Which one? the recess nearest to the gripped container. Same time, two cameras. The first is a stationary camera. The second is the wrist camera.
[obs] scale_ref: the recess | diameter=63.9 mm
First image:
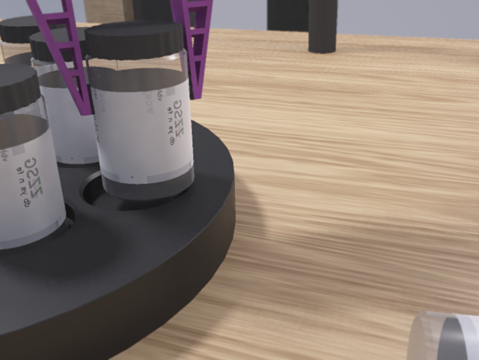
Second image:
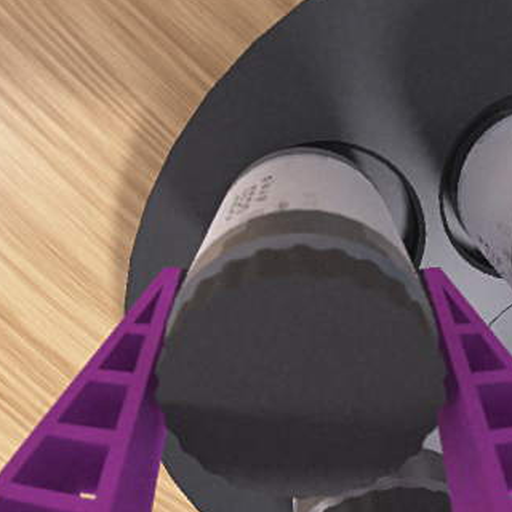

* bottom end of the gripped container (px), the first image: [149, 182]
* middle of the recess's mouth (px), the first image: [135, 183]
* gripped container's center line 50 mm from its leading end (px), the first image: [141, 102]
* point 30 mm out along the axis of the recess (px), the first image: [130, 137]
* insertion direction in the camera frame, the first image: [0.02, 0.90, 0.44]
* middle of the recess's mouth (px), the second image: [325, 241]
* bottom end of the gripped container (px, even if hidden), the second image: [303, 228]
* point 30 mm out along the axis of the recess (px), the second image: [329, 278]
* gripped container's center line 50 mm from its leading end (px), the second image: [302, 298]
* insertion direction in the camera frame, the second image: [0.00, -0.18, 0.98]
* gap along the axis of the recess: 2 mm
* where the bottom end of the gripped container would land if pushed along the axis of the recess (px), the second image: [303, 226]
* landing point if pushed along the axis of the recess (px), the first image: [149, 184]
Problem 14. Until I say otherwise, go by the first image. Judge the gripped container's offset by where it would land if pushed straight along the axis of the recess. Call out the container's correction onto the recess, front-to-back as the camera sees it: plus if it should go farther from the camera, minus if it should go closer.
+4 mm
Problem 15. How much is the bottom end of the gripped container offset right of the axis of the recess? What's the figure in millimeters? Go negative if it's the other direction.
+8
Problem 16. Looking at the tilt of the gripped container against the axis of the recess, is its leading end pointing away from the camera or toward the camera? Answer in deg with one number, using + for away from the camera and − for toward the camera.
-1
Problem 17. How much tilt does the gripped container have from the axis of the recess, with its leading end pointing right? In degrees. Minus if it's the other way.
0
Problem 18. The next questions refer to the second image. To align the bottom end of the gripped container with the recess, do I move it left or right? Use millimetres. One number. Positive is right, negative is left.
+7
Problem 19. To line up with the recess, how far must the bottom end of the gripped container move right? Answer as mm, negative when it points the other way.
+7
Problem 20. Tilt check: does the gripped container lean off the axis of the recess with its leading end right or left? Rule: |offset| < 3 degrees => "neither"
neither
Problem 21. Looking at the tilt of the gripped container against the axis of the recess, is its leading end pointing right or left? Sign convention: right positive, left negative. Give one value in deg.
+1
